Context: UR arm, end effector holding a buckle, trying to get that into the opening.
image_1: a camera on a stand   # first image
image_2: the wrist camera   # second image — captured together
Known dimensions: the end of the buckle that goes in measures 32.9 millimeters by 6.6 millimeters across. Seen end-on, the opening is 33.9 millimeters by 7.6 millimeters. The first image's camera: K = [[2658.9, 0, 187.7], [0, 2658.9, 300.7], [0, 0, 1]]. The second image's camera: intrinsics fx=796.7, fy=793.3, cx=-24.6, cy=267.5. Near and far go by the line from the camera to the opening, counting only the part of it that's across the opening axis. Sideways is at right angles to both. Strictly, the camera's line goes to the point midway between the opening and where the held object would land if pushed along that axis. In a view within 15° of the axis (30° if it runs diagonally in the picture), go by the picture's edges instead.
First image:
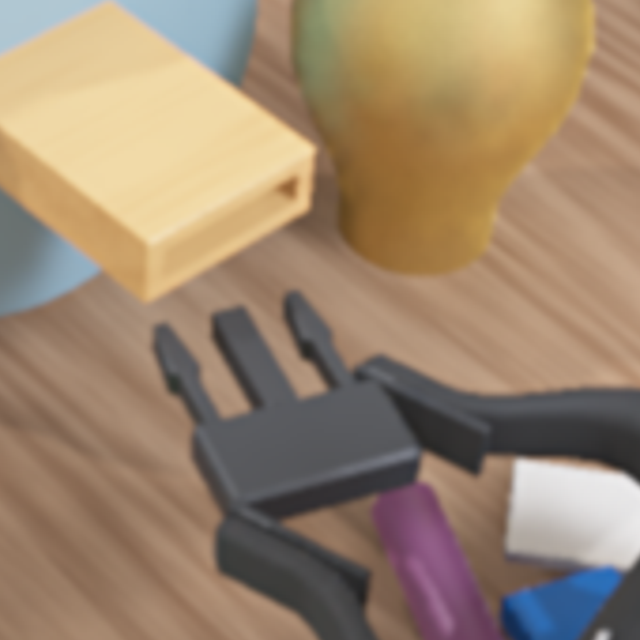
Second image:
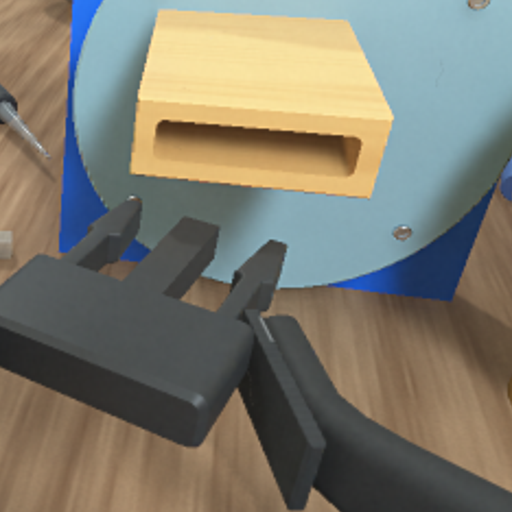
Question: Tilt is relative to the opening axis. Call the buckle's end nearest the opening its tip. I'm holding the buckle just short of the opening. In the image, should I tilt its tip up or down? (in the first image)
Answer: Down
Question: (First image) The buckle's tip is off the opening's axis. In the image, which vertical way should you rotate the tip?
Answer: Down
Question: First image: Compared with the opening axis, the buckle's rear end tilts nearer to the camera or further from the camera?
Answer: Nearer
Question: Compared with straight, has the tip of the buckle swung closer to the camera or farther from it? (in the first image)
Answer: farther
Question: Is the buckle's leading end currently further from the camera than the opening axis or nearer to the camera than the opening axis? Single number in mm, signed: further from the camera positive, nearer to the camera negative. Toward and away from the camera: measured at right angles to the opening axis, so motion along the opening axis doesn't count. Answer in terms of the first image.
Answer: +7.5
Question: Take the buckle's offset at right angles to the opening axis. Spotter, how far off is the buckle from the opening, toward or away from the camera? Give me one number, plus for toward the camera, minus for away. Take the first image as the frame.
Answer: -7.5 mm
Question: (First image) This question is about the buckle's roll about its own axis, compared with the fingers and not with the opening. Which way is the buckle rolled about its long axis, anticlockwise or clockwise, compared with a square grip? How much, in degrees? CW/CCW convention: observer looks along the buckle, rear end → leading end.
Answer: Clockwise, 0.1°
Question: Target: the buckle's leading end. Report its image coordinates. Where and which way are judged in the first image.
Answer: (226, 319)
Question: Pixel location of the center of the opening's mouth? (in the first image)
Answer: (231, 225)
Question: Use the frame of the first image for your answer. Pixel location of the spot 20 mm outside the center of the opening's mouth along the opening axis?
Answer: (306, 283)
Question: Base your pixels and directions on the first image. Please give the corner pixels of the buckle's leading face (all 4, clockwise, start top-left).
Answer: (152, 325), (300, 288), (297, 313), (151, 350)
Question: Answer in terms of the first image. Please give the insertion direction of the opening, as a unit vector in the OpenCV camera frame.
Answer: [-0.67, -0.53, 0.52]
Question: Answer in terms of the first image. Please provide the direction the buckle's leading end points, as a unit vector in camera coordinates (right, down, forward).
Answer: [-0.37, -0.65, 0.66]
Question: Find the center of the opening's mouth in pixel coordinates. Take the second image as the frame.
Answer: (253, 148)
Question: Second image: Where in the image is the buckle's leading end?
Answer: (200, 236)
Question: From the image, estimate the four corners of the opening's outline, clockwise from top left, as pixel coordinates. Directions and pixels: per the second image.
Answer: (156, 119), (364, 137), (352, 178), (152, 158)
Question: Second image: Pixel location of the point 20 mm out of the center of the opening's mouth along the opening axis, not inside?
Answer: (257, 201)
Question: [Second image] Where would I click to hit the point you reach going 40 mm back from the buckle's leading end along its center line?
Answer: (96, 353)
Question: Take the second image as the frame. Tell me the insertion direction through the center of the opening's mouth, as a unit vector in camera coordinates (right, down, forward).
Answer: [0.25, -0.53, 0.81]
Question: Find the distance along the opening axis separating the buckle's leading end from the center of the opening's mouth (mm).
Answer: 7.0 mm
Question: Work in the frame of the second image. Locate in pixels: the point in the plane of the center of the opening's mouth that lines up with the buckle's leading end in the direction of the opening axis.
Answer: (201, 217)
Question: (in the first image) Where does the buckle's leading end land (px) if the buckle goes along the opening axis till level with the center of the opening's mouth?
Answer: (200, 299)
